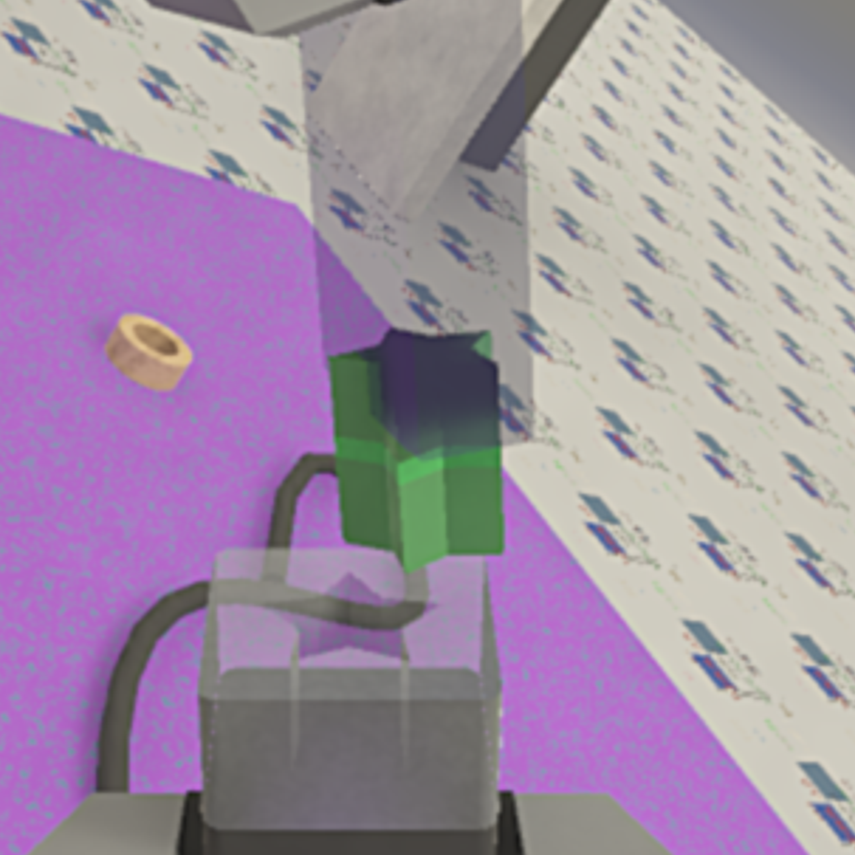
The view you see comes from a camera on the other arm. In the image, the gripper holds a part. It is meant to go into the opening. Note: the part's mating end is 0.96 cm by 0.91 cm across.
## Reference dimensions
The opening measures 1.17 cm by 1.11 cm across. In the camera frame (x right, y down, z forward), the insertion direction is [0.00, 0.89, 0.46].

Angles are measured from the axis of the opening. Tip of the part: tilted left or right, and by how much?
Right by 4°
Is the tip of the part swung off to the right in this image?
Yes.
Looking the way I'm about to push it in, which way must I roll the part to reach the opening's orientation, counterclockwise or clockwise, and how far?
Clockwise, 18°.
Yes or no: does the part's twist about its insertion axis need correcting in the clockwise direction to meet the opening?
Yes
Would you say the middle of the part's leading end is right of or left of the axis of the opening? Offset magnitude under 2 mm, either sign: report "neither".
Right
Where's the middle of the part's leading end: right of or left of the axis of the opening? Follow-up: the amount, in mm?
4.7 mm right
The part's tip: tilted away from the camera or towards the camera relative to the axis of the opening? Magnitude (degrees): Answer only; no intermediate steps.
4 deg towards
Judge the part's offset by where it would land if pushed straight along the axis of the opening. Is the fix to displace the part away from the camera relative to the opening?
Yes
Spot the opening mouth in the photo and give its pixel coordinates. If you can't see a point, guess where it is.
[349, 619]
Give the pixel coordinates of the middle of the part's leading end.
[430, 539]
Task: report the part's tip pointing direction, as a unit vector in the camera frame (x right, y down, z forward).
[0.07, 0.92, 0.39]
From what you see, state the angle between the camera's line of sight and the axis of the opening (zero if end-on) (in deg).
59
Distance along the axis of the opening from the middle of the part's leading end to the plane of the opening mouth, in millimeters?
9.5 mm
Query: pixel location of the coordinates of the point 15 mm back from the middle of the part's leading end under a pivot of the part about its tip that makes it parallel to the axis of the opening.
[435, 290]
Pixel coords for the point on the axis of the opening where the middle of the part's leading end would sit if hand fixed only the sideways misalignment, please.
[349, 483]
